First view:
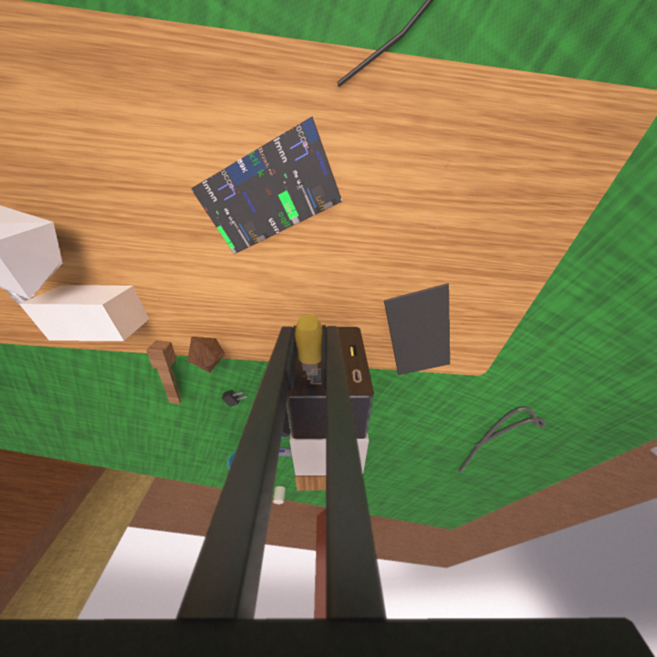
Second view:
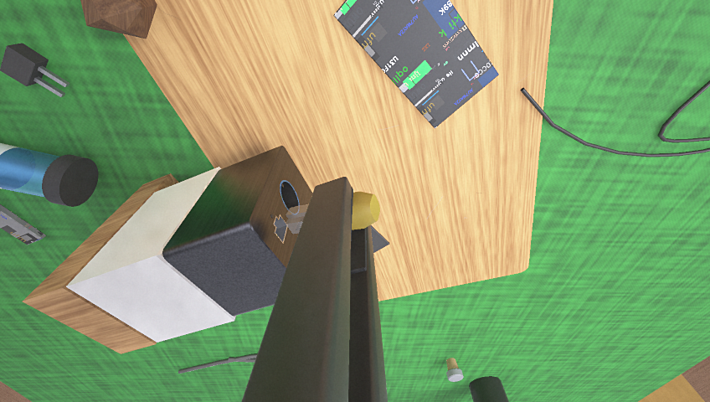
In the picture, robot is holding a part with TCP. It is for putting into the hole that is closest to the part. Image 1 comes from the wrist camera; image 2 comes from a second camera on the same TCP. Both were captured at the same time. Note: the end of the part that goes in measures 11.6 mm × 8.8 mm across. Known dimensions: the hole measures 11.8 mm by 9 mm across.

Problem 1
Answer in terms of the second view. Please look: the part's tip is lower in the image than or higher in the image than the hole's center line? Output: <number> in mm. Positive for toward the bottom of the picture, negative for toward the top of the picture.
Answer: -2

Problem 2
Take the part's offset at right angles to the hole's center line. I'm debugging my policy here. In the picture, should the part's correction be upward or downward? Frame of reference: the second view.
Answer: Downward

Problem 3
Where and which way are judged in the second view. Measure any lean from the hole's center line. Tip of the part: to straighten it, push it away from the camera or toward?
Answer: Toward

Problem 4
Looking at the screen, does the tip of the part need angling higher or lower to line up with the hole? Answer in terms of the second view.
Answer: Lower

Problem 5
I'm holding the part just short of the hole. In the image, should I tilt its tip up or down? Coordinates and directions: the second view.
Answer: Down
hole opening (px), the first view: (317, 376)
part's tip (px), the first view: (312, 367)
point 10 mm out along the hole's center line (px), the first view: (316, 364)
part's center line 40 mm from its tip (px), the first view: (308, 324)
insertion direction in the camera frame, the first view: [0.01, 0.82, 0.57]
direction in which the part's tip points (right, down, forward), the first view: [0.01, 0.65, 0.76]
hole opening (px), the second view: (281, 228)
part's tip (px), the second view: (293, 220)
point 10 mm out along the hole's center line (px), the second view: (300, 222)
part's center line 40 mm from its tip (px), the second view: (372, 208)
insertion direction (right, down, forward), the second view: [-0.93, 0.31, 0.18]
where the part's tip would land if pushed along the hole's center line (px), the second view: (278, 225)
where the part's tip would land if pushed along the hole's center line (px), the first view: (312, 376)
